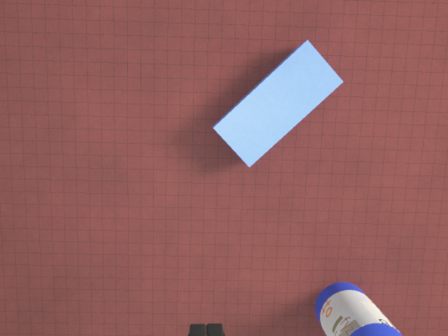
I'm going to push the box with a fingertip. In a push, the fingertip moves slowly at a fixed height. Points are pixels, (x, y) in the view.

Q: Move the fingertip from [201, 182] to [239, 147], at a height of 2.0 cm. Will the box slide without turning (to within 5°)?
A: Yes.
